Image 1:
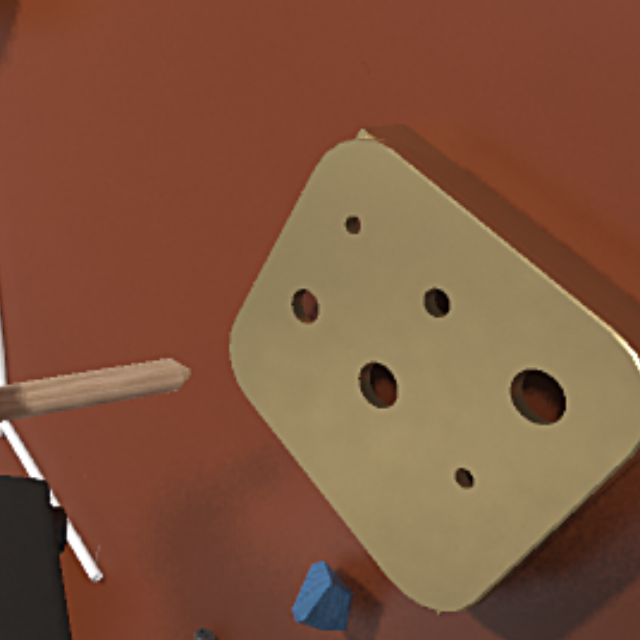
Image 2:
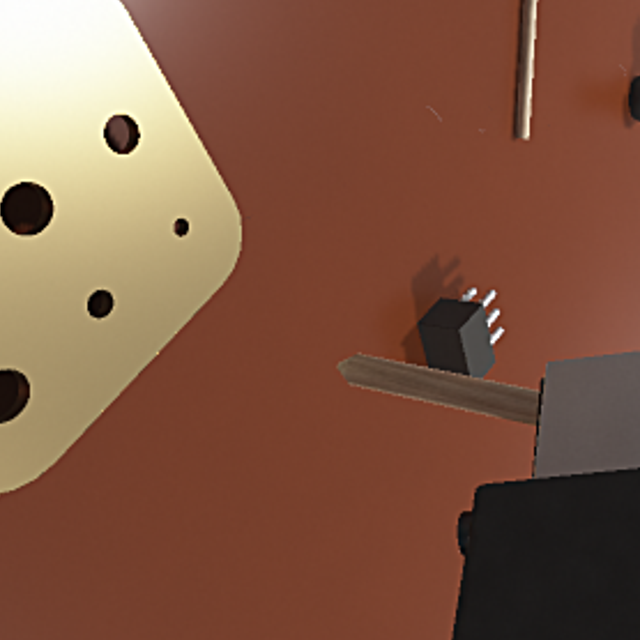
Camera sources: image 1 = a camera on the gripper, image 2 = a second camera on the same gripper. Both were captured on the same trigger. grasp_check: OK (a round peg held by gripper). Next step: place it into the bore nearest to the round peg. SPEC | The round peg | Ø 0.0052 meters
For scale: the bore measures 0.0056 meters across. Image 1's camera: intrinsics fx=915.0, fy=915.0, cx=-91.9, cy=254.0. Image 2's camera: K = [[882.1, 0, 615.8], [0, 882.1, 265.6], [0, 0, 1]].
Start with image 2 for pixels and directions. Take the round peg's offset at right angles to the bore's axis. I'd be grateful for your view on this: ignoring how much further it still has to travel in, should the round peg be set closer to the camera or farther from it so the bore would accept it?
farther

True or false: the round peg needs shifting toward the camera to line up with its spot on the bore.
False

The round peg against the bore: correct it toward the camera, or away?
away

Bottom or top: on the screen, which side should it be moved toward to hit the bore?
top

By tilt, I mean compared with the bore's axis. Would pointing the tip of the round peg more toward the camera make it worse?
Yes

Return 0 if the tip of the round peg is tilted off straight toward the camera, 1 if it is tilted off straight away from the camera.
0

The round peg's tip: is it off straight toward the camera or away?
Toward, by 2°.

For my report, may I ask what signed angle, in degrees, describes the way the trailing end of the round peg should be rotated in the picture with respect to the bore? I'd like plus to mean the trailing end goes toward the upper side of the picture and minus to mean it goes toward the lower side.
+2°

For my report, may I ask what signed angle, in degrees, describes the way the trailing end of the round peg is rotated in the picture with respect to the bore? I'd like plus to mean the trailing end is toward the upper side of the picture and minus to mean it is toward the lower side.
-2°
